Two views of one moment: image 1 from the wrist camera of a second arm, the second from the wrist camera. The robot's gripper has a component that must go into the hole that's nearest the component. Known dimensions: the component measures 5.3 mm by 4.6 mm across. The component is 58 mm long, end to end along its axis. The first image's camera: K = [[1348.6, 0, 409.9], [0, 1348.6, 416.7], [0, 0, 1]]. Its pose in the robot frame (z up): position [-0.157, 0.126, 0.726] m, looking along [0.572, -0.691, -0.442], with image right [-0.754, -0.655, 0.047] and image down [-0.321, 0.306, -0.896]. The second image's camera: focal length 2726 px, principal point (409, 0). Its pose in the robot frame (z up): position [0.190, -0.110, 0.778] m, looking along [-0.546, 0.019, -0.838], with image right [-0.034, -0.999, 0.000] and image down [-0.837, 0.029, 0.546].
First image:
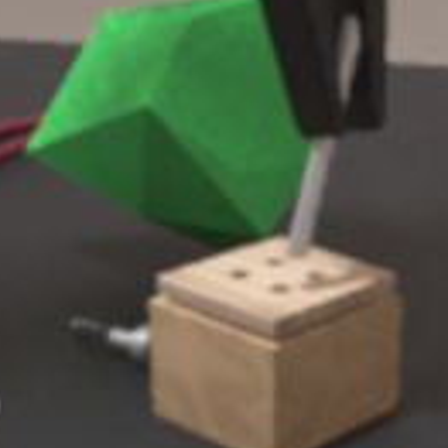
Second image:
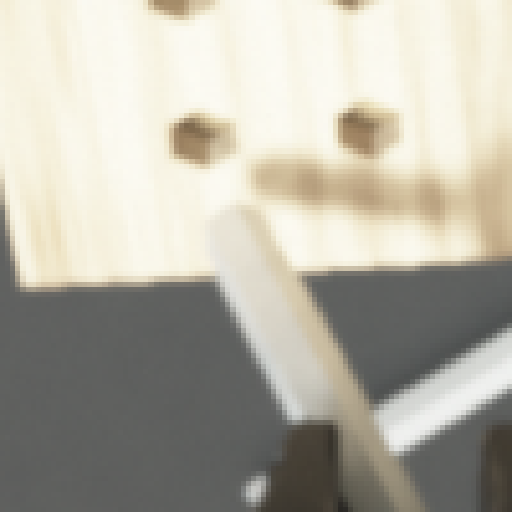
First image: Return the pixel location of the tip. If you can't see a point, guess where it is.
(295, 258)

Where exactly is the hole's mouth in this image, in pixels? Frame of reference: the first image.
(280, 288)

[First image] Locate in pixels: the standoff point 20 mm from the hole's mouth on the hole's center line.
(280, 209)

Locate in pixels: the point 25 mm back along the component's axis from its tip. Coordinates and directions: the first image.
(321, 157)

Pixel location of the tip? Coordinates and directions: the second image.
(231, 226)

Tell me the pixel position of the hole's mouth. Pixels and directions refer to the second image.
(203, 140)

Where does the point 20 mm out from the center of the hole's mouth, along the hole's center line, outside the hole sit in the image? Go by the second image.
(185, 306)

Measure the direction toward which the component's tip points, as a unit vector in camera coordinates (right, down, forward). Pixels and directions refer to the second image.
[-0.35, -0.50, 0.80]

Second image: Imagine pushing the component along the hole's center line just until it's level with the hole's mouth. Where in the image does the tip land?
(237, 164)

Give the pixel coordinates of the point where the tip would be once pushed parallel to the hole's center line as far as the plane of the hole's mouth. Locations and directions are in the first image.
(294, 288)

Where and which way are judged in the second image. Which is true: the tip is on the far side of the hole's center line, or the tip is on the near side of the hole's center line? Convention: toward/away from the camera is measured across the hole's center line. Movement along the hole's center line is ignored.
Far side

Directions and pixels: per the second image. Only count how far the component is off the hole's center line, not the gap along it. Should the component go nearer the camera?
Yes

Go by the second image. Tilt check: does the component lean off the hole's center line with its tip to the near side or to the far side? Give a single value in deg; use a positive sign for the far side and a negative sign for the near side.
4

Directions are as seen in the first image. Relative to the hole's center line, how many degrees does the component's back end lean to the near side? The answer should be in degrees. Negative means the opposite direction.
-15

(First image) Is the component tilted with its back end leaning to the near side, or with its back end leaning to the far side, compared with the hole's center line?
Far side
